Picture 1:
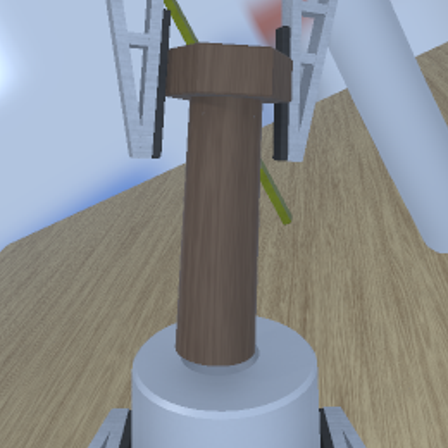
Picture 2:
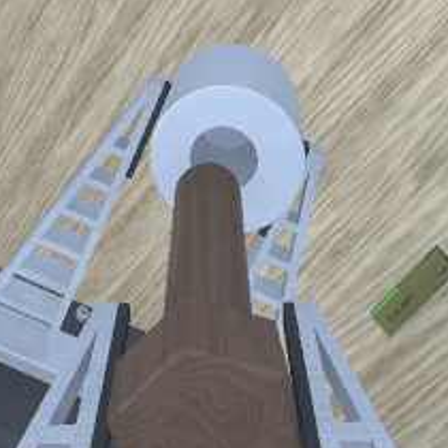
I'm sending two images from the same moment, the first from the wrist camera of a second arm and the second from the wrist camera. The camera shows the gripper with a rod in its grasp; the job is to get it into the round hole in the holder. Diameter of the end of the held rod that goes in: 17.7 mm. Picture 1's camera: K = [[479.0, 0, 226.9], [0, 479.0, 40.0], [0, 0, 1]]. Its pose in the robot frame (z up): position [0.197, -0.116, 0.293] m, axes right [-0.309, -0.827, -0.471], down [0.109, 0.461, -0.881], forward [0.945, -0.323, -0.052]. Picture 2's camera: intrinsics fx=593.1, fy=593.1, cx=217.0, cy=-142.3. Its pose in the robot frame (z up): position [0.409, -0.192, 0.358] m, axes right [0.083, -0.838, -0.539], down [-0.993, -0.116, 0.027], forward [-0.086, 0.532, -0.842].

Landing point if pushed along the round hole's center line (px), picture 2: x=209, y=183
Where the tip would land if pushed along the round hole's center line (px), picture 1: x=215, y=372
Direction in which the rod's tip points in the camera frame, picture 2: [-0.02, -0.03, 1.00]
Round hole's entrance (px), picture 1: x=219, y=352
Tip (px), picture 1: x=215, y=347

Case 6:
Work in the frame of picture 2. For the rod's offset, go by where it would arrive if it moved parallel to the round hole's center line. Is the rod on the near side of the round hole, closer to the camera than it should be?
No

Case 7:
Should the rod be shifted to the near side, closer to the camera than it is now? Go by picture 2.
Yes

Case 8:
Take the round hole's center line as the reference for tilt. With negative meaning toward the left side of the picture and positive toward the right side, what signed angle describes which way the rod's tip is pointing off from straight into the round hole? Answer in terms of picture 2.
-5°
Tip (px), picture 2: x=207, y=195
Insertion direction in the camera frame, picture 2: [0.07, -0.08, 0.99]
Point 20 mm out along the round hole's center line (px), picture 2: x=218, y=207
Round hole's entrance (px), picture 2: x=223, y=159
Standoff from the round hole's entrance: 5.2 mm
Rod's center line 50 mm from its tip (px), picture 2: x=207, y=359
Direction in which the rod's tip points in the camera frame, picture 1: [-0.04, 0.98, -0.19]
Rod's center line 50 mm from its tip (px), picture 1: x=225, y=119
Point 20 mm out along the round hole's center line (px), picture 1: x=218, y=264
